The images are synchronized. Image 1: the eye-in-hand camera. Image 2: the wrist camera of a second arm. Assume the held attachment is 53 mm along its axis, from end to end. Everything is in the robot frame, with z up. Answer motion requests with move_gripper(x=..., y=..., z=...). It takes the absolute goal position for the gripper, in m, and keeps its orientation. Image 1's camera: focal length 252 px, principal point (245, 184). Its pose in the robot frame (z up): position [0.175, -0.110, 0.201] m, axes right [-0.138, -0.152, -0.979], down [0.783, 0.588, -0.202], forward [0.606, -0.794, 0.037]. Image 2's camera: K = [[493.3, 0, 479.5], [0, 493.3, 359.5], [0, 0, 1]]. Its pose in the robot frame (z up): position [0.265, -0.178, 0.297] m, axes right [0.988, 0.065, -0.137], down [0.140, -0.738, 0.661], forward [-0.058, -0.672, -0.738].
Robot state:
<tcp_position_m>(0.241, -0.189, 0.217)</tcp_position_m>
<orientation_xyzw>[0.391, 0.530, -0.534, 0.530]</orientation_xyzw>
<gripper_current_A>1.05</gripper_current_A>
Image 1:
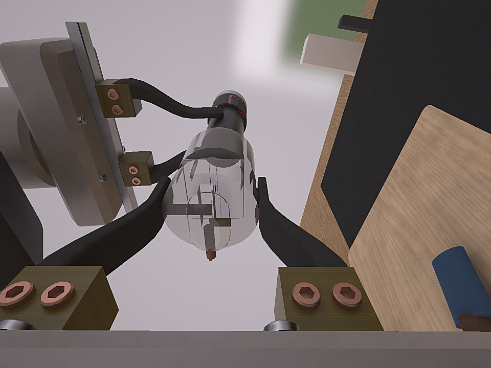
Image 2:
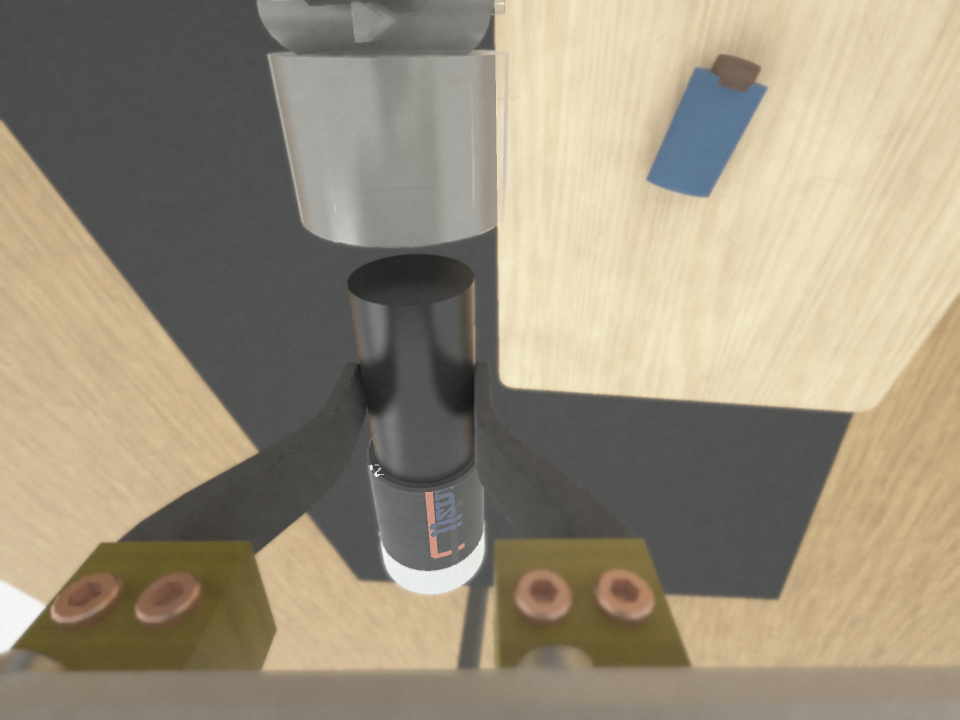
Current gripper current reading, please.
1.05 A
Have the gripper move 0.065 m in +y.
move_gripper(x=0.241, y=-0.124, z=0.217)
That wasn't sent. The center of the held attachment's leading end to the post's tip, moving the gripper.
move_gripper(x=0.242, y=-0.201, z=0.219)
